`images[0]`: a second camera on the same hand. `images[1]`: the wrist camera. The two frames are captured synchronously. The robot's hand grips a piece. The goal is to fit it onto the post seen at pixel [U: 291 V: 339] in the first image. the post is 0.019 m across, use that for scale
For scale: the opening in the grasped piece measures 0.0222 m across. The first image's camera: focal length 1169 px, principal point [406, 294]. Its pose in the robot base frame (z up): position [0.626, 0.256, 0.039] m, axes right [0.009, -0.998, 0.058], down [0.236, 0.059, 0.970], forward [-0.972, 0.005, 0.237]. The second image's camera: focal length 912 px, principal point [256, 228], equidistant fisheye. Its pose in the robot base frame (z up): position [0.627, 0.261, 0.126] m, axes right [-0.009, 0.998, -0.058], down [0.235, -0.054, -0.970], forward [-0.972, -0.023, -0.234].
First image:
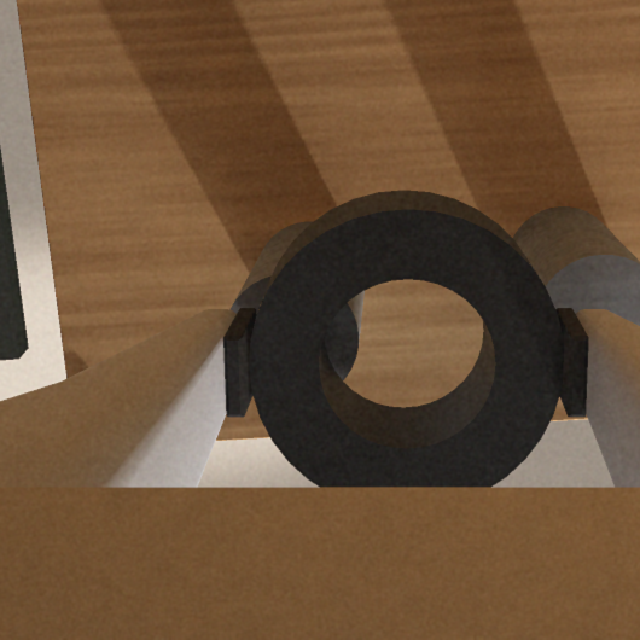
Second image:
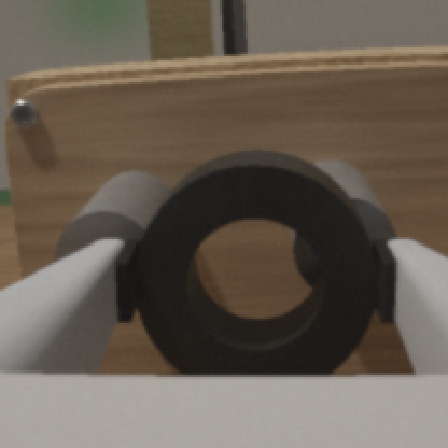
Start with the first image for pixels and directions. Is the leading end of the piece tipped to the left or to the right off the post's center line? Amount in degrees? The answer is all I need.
left, 1°

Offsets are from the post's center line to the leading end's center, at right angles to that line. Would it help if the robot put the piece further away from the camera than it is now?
Yes
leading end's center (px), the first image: [403, 331]
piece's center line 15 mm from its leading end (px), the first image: [407, 363]
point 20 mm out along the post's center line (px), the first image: [277, 383]
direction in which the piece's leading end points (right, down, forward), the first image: [-0.03, -0.24, 0.97]
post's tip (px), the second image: [345, 249]
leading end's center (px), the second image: [258, 260]
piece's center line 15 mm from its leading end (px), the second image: [255, 284]
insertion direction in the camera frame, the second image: [0.01, -0.24, 0.97]
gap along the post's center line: 1.8 mm
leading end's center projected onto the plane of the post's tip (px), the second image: [258, 257]
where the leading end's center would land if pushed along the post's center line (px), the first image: [403, 328]
